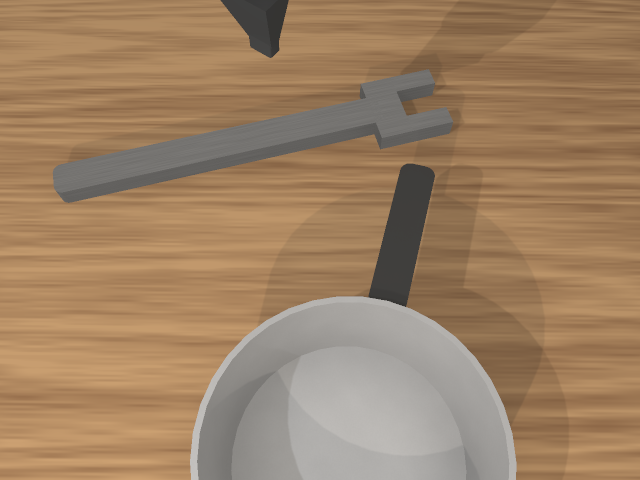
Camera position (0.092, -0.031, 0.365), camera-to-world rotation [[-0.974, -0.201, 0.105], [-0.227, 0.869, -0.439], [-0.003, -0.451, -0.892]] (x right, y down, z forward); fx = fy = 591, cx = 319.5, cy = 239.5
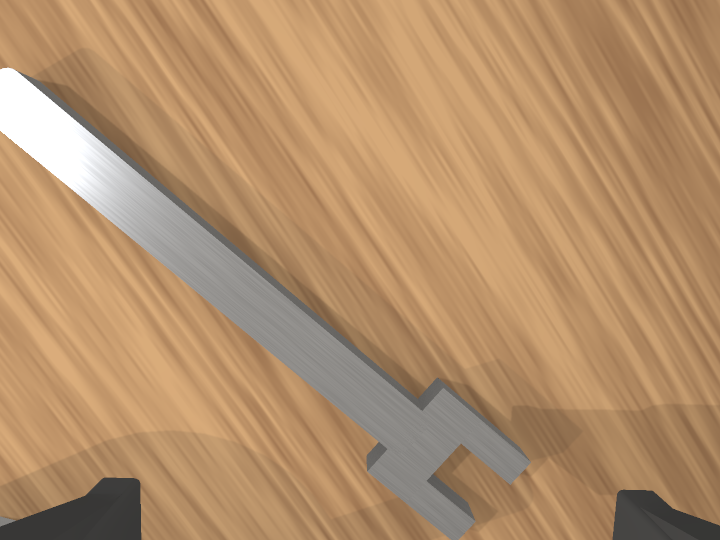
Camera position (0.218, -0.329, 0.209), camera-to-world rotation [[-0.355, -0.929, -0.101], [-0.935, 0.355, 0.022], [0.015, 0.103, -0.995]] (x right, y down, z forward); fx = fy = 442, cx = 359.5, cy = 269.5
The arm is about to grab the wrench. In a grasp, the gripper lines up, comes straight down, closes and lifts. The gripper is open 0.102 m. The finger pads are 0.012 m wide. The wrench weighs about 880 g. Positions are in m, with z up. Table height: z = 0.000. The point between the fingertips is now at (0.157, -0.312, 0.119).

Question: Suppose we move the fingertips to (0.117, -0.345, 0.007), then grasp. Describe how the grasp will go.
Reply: A finger hits the wrench on the way in.

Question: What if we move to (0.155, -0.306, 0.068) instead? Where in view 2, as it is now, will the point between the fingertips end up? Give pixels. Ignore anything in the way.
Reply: (355, 426)

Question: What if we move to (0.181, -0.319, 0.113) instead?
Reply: (369, 393)

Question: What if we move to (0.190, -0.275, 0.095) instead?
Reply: (199, 393)

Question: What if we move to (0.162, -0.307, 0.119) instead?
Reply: (348, 501)

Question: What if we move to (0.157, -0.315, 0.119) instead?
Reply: (390, 512)

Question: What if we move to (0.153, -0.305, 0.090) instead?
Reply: (355, 467)
